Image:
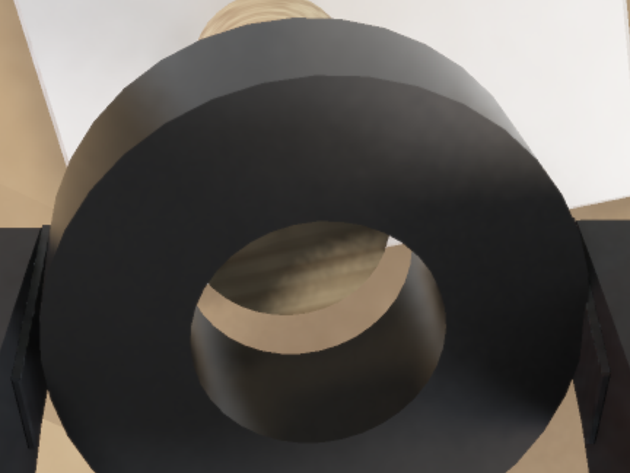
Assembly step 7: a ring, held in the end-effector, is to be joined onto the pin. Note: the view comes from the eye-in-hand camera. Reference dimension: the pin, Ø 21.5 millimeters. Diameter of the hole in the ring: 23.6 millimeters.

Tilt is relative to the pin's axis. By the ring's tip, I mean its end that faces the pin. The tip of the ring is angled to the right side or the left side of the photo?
It is angled to the left side.

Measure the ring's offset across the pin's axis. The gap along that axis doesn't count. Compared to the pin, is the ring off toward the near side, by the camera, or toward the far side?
Toward the far side, 2 mm.

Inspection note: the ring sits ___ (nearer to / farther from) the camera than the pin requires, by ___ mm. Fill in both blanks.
Farther from, 2 mm

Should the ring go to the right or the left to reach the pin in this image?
The left
